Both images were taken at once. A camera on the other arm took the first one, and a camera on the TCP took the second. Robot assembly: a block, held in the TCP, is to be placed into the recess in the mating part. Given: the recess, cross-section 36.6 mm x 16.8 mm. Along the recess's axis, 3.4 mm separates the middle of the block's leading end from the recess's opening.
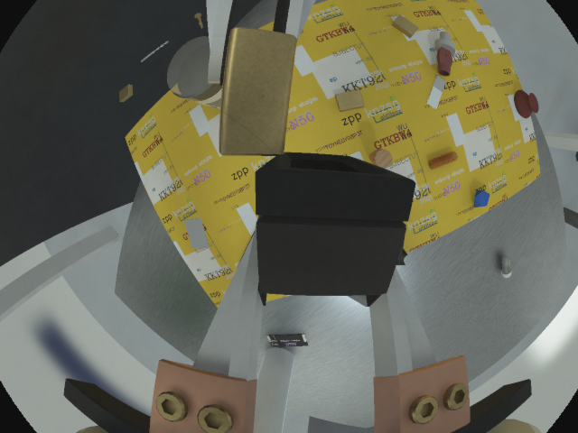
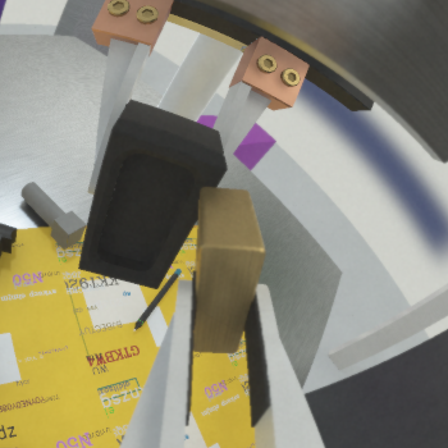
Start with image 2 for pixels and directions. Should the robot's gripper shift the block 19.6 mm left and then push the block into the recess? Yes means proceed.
No. Tilt the block's back end 2° right and 6° to the far side, pivoting on its leading end. Turn it 21° clockwise, as seen from its back end. Then make that move, and slide it straight in.
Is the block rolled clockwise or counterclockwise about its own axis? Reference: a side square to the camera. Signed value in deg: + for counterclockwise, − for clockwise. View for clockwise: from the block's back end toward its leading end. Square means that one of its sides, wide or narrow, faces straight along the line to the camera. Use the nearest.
-9
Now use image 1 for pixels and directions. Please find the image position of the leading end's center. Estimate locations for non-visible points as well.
[242, 143]
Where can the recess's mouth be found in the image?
[323, 159]
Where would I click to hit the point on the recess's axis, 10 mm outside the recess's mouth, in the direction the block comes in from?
[325, 119]
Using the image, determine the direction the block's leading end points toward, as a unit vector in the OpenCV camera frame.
[-0.11, 0.89, 0.44]
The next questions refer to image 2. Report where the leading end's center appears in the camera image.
[218, 244]
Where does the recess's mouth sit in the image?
[138, 226]
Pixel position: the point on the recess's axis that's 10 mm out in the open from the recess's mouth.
[133, 255]
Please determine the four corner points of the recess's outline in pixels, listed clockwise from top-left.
[125, 152], [201, 178], [148, 279], [93, 264]
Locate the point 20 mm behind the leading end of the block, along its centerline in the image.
[222, 307]
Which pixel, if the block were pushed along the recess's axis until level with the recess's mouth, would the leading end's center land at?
[217, 235]
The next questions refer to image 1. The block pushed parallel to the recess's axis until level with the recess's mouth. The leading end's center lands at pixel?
[242, 158]
